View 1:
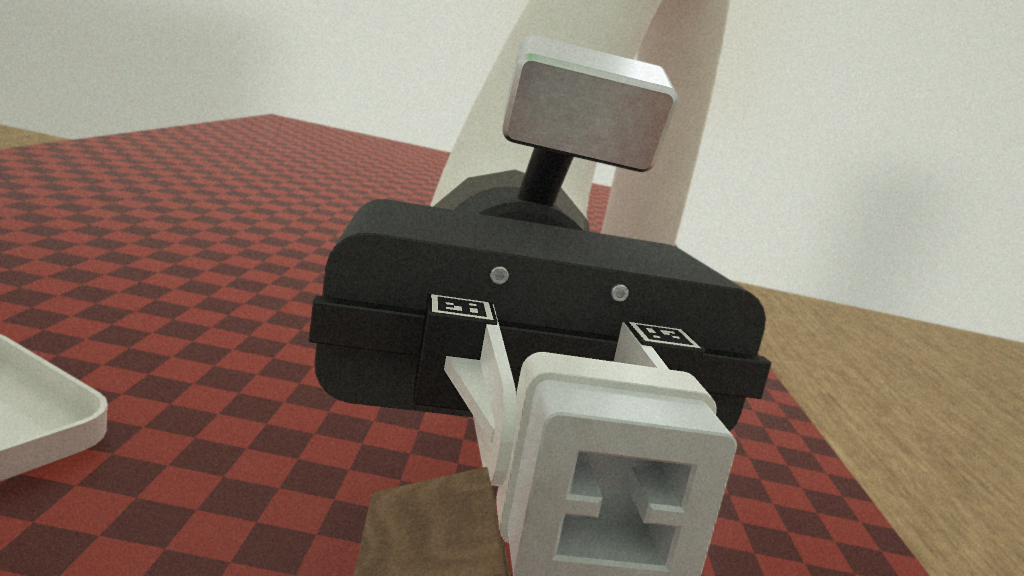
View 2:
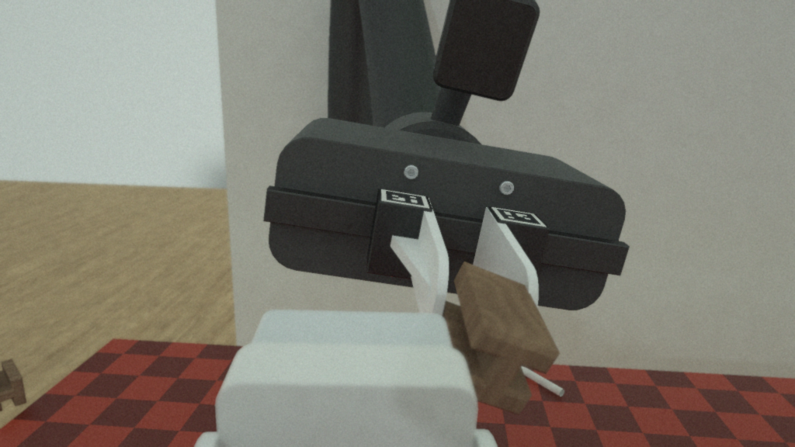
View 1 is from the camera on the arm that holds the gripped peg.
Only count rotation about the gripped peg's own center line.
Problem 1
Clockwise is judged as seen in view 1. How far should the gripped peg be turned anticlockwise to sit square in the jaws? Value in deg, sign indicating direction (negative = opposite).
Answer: -14
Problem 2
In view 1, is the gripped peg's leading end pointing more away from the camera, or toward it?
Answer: away
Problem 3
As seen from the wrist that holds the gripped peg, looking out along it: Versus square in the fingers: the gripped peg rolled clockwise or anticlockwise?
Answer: anticlockwise
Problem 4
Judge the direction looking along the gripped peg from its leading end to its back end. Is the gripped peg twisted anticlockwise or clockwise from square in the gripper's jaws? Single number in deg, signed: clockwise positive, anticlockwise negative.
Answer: 14
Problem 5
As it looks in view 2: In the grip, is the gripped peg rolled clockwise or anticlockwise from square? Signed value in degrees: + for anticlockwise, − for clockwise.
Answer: -14
